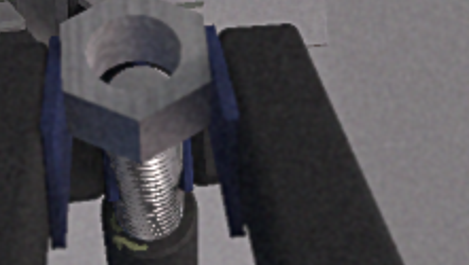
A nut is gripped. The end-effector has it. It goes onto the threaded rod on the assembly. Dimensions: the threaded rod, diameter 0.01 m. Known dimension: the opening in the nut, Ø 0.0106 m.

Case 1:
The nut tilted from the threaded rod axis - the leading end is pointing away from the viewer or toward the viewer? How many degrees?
7 degrees toward
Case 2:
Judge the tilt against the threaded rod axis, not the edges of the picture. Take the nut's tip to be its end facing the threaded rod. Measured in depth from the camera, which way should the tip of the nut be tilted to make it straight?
Away from the camera
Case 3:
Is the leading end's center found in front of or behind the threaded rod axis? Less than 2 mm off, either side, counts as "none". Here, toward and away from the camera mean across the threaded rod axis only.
In front
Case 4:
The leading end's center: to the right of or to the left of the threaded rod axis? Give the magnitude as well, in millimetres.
1 mm left
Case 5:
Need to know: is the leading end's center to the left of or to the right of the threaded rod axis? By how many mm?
1 mm left
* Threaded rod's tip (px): (141, 98)
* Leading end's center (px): (136, 97)
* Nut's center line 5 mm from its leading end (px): (135, 70)
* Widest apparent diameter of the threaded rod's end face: 77 px
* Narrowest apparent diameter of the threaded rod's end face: 68 px
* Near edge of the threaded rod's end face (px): (143, 133)
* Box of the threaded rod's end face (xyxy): [102, 65, 179, 133]
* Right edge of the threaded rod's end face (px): (179, 96)
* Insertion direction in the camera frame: [0.08, 0.61, 0.79]
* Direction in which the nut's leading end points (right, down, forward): [0.07, 0.70, 0.71]
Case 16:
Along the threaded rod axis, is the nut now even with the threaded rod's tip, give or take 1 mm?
No
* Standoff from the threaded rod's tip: 12 mm
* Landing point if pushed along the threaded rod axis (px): (140, 145)
